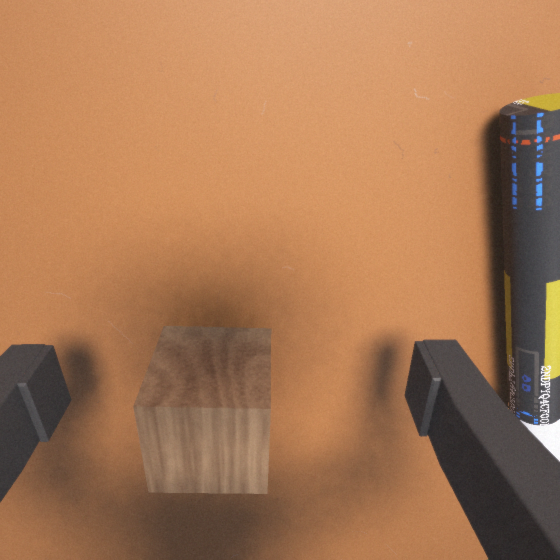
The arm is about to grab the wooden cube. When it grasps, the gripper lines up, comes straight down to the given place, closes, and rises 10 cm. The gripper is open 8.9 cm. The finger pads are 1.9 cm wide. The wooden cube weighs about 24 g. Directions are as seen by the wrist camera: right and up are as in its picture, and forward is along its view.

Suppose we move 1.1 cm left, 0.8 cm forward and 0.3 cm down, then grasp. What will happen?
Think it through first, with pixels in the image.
Open fingertips: [37, 377] and [359, 373]
Their height above the table: 2.2 cm
Way in: clear.
The fingers overlap it by 1.2 cm from their tips.
Width at the pads: 3.3 cm
Once gripped, the pads press on it head-on.
Weight: about 24 g
Center of mass: [213, 406], 1.4 cm horizontally from the middle of where it's gripped
The pads can hold that.
Answer: It's held firmly, and lifts cleanly.

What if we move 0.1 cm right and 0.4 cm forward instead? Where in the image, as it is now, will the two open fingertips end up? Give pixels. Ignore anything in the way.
[74, 369] and [408, 365]
